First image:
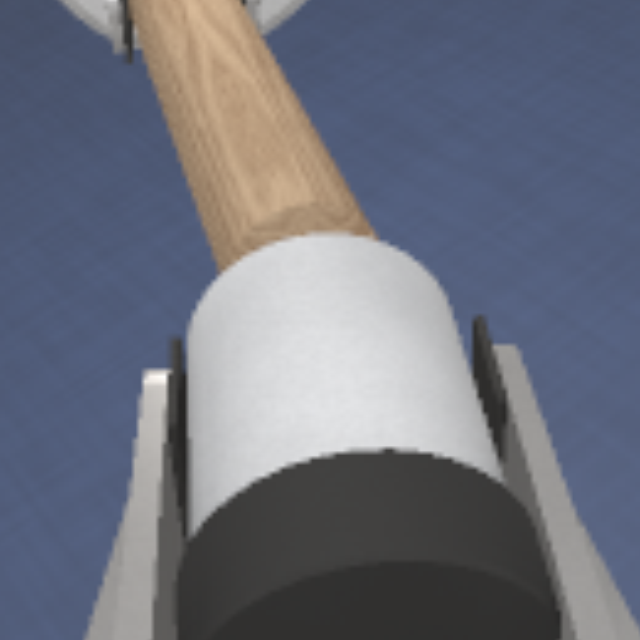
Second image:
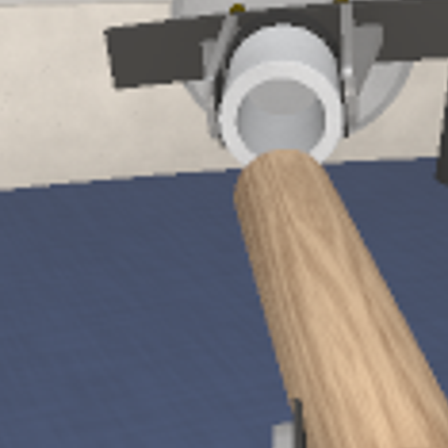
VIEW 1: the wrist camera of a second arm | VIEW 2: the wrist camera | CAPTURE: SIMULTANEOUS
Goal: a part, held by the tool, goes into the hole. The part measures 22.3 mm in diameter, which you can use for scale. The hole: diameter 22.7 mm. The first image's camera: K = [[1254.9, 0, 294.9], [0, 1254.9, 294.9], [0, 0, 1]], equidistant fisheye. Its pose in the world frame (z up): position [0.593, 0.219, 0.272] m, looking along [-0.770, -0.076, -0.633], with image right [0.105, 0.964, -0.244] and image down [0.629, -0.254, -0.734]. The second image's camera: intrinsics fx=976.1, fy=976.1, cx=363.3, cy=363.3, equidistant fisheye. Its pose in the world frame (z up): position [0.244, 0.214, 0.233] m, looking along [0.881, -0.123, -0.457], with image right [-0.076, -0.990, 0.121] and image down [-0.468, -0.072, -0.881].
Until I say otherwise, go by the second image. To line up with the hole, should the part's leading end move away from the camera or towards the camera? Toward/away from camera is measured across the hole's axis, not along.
Towards

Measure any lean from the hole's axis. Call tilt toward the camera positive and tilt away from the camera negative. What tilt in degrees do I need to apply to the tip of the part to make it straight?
+2°

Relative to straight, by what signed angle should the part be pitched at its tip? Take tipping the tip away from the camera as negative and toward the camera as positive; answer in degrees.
+2°

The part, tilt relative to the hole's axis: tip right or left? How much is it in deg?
Left, 9 degrees

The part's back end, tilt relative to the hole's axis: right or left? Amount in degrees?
Right, 9 degrees
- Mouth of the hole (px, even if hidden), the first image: [321, 347]
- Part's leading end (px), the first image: [304, 272]
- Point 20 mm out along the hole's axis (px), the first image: [306, 256]
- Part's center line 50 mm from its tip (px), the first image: [234, 118]
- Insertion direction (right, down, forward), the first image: [0.08, 0.55, -0.83]
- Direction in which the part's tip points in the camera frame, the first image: [0.24, 0.55, -0.80]
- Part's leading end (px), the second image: [282, 194]
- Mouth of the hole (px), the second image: [281, 120]
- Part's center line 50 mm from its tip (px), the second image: [322, 294]
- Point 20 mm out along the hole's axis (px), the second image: [280, 149]
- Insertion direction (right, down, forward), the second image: [-0.06, -0.55, 0.83]
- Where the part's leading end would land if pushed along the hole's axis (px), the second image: [283, 150]
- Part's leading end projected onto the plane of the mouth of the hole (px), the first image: [325, 400]

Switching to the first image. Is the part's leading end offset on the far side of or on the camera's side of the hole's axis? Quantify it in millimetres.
Far side, 8 mm

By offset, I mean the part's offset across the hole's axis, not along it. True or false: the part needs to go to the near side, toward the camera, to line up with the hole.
True
